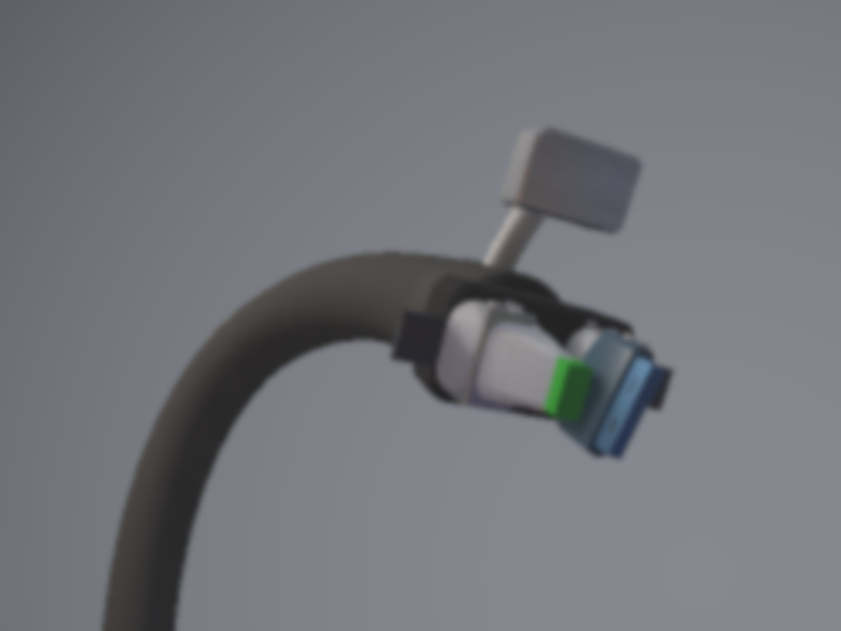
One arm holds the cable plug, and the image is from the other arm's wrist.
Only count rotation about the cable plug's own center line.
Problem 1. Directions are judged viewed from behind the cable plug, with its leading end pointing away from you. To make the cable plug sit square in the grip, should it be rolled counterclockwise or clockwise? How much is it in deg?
Clockwise, 10°
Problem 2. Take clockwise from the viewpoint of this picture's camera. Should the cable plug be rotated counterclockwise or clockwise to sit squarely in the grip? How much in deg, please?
Counterclockwise, 10°
